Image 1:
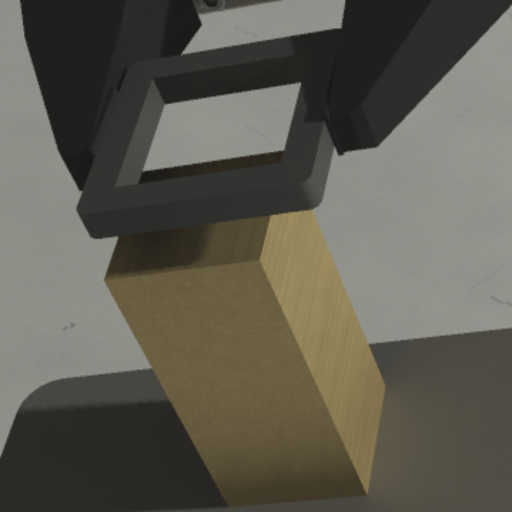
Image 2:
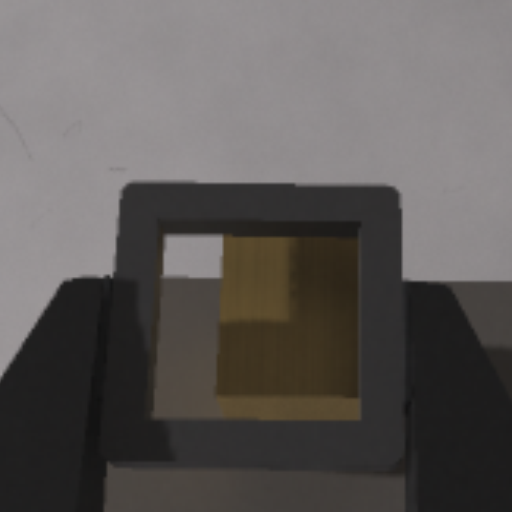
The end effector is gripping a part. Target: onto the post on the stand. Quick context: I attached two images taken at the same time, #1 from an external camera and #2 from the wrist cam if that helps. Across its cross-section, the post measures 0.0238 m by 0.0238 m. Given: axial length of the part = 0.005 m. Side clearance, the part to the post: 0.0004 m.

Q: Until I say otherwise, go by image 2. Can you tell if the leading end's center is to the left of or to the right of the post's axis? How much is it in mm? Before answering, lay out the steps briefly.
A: Leading end at (259, 329), post at (310, 308)
Gap along the axis ≈ 7.4 mm
Pushed straight on, it lands at (262, 347)
Its miss has a component of 51.1 px left
Scale that way ≈ 7.63 px/mm
Offset = 51.1 / 7.63 = 6.7 mm
Final answer: Left, 6.7 mm
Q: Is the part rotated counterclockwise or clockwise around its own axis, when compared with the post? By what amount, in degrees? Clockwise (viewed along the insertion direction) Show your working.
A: Across its leading end, its midline runs from (118, 327) to (399, 331)
Matched to the post, that would run from (118, 327) to (399, 331)
So it's rolled about 0°
Final answer: 0°
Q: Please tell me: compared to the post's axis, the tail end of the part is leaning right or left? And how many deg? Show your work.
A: Leading end at (259, 329)
10 mm back along its center line: (254, 302)
If it were straight, that would be at (254, 302)
The difference has a component of 0.0 px left
At about 8.86 px/mm, that's 0.0 / 8.86 = 0.0 mm
Its tail end leans asin(0.0 / 10) = 0° that way
Final answer: 0°
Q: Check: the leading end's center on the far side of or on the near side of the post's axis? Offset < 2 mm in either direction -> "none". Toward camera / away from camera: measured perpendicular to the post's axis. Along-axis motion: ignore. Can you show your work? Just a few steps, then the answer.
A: Image 2: leading end at (259, 329), post at (310, 308)
Image 1: leading end at (225, 145), post at (197, 213)
Let g be the gap along the axis, d the offset away from image 2's camera, and s the offset to the right in image 2
s ≈ -6.7 mm
In image 2 it looks -2.4 mm out along the axis: 0.33 g + 0.94 d + 0.08 s = -2.4
In image 1 it looks 7.1 mm out along the axis: 0.81 g - 0.55 d + 0.21 s = 7.1
Solving: g = 7.4 mm, d = -4.6 mm
Final answer: Near side
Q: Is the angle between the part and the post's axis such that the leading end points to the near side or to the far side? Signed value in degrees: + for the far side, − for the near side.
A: 0
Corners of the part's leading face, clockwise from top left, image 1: (142, 89), (356, 54), (321, 209), (87, 242)
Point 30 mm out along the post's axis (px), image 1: (117, 47)
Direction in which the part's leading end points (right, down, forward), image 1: [0.28, 0.68, 0.68]
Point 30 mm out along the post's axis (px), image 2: (307, 212)
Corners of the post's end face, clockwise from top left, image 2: (223, 224), (399, 226), (401, 398), (215, 395)
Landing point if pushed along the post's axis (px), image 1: (242, 184)
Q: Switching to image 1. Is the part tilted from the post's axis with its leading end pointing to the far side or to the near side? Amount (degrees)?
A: 0°
